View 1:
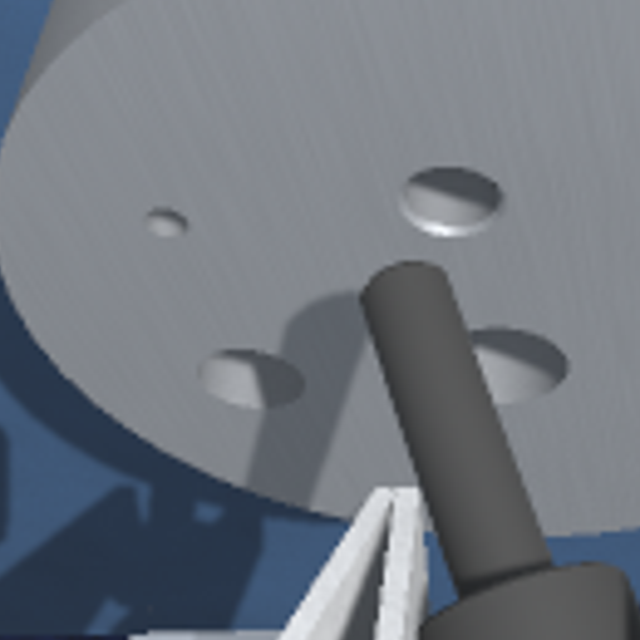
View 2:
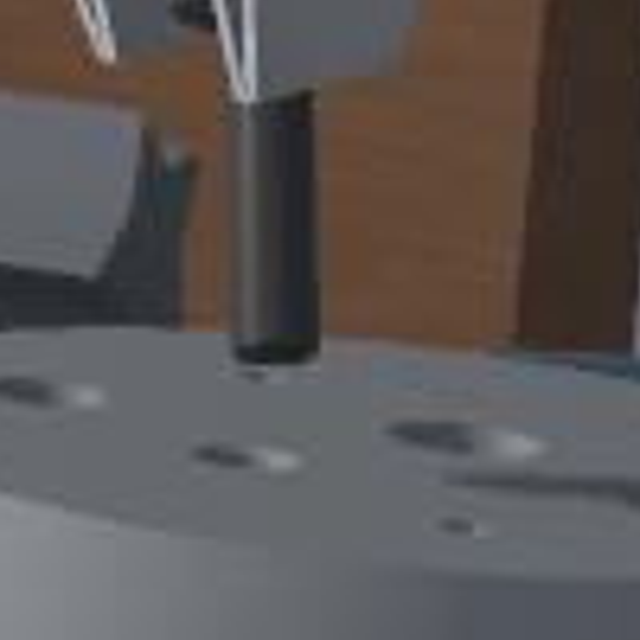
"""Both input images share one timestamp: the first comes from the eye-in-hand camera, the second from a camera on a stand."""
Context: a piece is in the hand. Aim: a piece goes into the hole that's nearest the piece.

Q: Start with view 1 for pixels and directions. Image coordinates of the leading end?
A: (400,281)

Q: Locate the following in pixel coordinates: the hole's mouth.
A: (451,202)

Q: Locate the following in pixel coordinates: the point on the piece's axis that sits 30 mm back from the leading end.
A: (506,583)

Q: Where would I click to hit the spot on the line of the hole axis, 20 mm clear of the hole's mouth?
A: (440,380)

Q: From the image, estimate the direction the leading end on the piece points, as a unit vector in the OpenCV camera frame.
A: [-0.33, -0.75, 0.58]

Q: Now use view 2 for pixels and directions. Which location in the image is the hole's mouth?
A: (245,457)

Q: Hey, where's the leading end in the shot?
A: (275,360)

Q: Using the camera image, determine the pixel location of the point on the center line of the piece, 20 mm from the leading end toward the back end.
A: (270,145)

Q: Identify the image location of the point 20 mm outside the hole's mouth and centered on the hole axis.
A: (266,243)

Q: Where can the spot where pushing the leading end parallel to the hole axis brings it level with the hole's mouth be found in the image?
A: (265,467)

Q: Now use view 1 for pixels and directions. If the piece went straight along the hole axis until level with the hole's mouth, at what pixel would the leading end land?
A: (408,197)

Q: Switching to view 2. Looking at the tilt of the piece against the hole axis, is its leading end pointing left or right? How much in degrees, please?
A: right, 7 degrees

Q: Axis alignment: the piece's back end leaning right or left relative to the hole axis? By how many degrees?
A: left, 7 degrees

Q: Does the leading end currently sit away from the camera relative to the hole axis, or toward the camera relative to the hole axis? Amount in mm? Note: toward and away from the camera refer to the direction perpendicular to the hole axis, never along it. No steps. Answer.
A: toward, 3.7 mm

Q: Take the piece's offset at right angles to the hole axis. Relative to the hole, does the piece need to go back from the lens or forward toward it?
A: Back from the lens, 3.7 mm.

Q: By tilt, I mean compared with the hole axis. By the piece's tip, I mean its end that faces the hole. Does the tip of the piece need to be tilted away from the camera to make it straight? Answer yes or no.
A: yes

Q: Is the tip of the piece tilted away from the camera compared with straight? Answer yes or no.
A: no

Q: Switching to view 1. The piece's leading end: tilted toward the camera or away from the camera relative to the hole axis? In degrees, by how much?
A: toward, 4 degrees

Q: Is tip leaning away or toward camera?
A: toward
